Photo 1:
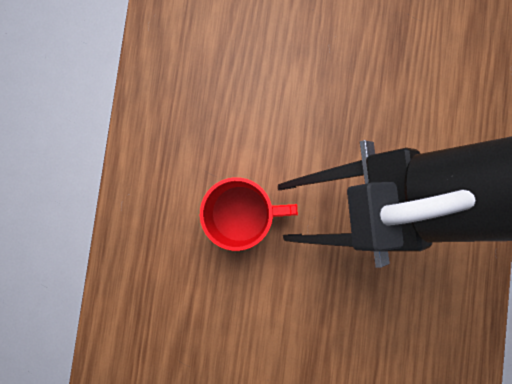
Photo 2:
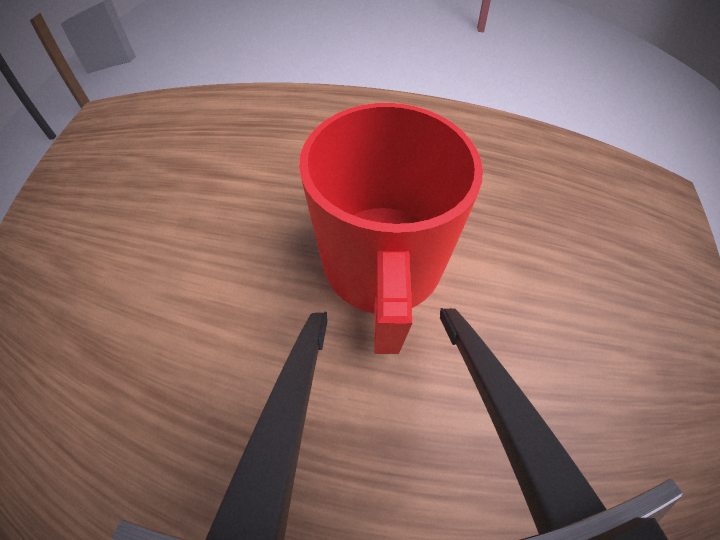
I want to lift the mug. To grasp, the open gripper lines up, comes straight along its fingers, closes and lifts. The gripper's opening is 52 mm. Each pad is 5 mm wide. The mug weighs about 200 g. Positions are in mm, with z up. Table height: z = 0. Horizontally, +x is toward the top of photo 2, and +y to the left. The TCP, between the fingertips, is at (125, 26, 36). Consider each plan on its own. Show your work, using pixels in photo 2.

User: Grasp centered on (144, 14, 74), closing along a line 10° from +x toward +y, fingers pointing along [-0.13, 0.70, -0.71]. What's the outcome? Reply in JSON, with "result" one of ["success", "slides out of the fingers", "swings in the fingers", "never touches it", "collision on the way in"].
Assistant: Open fingertips: (403, 183) and (439, 296)
Their height above the table: 74 mm
Way in: clear.
The fingers overlap it by 18 mm from their tips.
Width at the pads: 8 mm
Once gripped, the pads press on it about 10° from head-on.
Weight: about 200 g
Center of mass: (386, 232)
The pads can hold that.
Answer: {"result": "success"}

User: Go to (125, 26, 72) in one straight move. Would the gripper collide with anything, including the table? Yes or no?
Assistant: Path of the gripper's tip: (384, 315) to (389, 282)
Height above the table: 36 mm to 72 mm
Nothing is in the way.
Answer: No

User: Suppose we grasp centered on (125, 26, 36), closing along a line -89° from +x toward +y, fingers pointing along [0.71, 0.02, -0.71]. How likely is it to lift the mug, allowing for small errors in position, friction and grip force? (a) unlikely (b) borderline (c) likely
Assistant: Open fingertips: (327, 316) and (439, 312)
Their height above the table: 36 mm
Way in: clear.
The fingers overlap it by 23 mm from their tips.
Width at the pads: 12 mm
Once gripped, the pads press on it head-on.
Weight: about 200 g
Center of mass: (386, 232)
The pads can hold that.
Answer: c

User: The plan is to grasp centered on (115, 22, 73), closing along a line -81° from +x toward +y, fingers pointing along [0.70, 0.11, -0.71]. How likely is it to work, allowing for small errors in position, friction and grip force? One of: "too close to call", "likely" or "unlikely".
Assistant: Open fingertips: (329, 319) and (474, 294)
Their height above the table: 73 mm
Way in: clear.
The fingers overlap it by 2 mm from their tips.
They meet a corner or a slope.
That's too steep for friction to hold.
Answer: unlikely

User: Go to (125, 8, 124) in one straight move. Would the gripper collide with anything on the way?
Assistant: Path of the gripper's tip: (384, 315) to (481, 188)
Height above the table: 36 mm to 124 mm
Nothing is in the way.
Answer: No.
